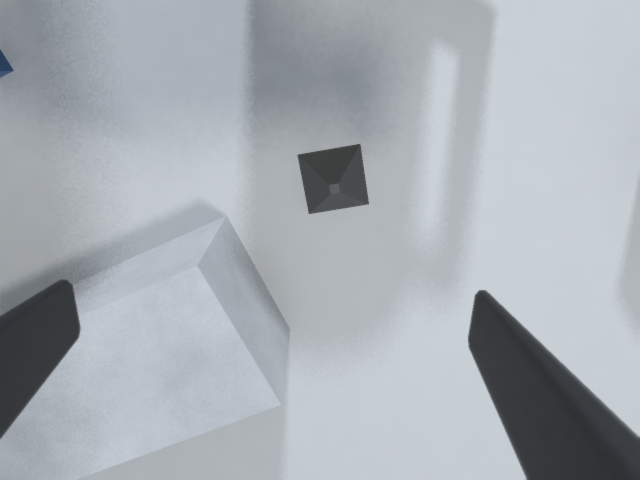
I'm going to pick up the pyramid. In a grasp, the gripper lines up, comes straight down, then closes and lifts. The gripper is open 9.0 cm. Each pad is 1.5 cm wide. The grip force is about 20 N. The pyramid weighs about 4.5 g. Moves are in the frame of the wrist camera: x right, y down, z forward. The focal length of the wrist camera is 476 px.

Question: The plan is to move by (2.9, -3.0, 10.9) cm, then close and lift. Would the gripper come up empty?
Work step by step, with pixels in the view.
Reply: Open fingertips: (262, 208) and (459, 213)
Their height above the table: 0.9 cm
Way in: clear.
The fingers overlap it by 0.4 cm from their tips.
They meet a corner or a slope.
That's too steep for friction to hold.
Answer: Yes.
